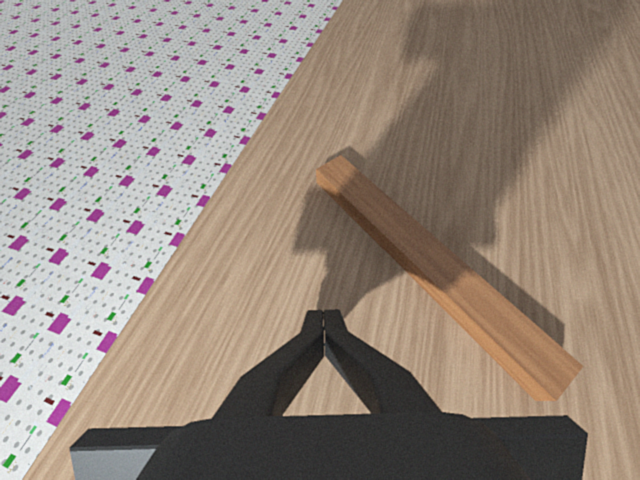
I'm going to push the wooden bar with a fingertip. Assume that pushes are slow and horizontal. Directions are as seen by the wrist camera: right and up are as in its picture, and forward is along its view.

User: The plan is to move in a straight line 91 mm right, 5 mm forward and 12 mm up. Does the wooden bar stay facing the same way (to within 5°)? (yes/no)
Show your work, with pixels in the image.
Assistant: The push goes from (323, 321) to (490, 297).
In the image, it goes mostly right.
The center of mass is at (417, 252).
The push's line passes below the center of mass.
Pushing right, below the center of mass, turns it counterclockwise.
Answer: no
